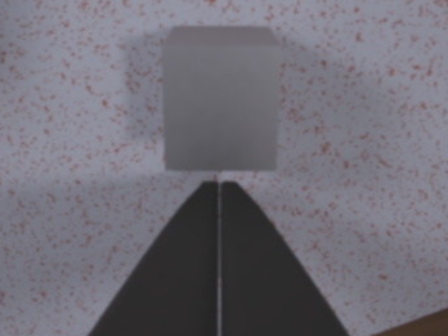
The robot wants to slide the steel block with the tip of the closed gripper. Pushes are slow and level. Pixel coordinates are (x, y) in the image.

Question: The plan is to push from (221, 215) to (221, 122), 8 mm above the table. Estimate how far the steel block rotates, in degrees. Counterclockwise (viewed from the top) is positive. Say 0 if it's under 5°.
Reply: 0
